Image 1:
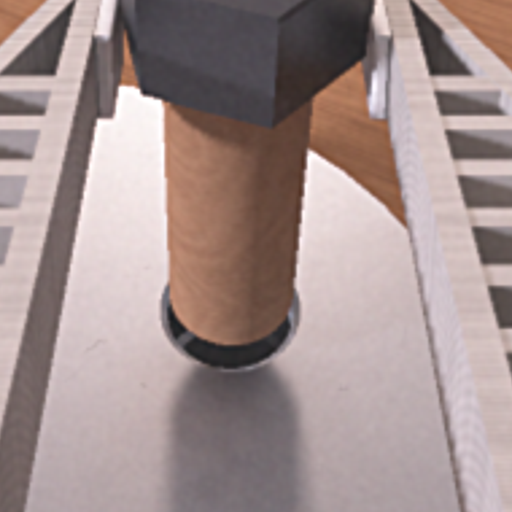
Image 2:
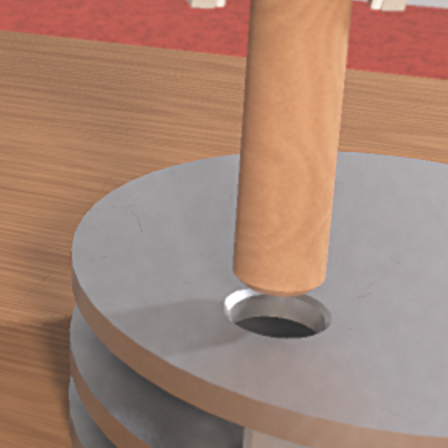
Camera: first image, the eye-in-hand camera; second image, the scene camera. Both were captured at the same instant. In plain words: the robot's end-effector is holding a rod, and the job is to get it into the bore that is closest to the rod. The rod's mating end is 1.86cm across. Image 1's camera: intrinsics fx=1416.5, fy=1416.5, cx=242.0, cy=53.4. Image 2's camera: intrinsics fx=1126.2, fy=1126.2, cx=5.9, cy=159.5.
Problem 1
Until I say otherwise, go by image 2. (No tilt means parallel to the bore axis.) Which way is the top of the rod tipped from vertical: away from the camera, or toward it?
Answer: away

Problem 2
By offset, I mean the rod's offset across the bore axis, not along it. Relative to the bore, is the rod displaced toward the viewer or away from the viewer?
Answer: Away from the viewer
